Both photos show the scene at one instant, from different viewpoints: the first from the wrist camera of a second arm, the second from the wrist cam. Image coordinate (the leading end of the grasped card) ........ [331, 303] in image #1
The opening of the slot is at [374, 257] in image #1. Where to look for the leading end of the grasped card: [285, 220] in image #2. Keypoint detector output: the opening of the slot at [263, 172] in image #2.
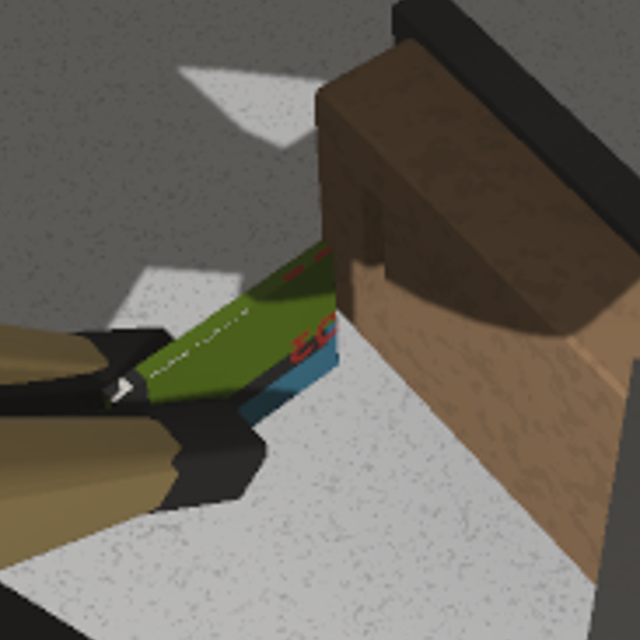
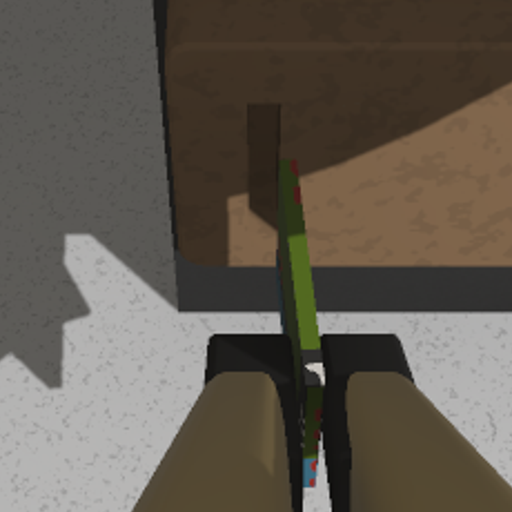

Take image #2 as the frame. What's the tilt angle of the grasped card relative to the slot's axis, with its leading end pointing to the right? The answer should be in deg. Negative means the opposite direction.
-4.3

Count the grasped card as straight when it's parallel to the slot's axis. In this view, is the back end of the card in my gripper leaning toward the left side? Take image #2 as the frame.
No

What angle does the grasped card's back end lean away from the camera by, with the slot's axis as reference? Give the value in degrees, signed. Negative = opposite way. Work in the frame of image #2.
-0.2

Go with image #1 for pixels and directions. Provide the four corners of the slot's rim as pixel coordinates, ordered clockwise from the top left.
[362, 182], [382, 203], [386, 328], [366, 307]

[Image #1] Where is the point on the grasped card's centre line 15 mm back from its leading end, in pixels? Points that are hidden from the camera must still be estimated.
[234, 372]

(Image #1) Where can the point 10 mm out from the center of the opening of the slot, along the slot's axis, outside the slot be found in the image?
[308, 297]

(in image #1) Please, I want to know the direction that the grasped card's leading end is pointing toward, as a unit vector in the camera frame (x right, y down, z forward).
[0.69, -0.52, 0.51]

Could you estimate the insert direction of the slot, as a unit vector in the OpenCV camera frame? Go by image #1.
[0.74, -0.48, 0.48]

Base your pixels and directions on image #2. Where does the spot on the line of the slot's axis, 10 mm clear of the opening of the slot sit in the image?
[263, 231]

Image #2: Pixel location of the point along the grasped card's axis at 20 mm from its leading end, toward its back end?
[300, 351]

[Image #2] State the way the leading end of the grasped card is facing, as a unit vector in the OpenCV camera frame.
[-0.07, -0.81, 0.59]

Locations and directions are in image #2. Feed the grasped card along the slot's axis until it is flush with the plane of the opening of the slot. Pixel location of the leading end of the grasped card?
[284, 169]

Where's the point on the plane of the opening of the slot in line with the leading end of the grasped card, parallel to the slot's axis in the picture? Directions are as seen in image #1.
[387, 268]
